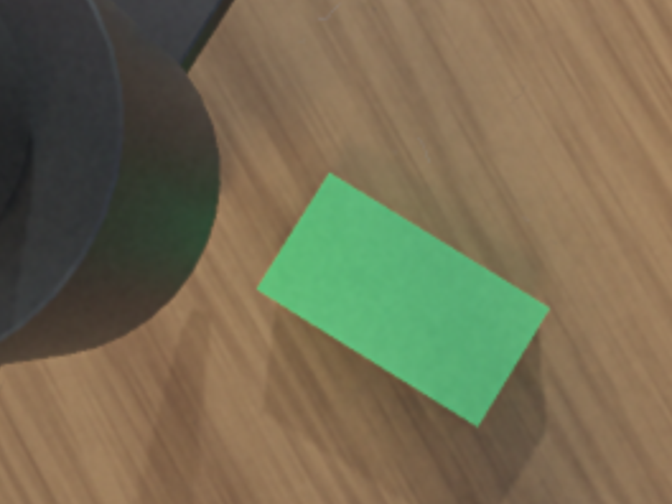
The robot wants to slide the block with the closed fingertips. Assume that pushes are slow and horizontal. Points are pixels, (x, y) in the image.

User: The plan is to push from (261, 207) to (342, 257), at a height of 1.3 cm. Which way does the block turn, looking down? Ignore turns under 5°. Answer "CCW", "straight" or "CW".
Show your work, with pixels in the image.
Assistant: In the image, it goes mostly right.
The center of mass is at (405, 298).
The push's line passes through the center of mass.
Pushing right, through the center of mass, slides it with almost no turn.
Answer: straight
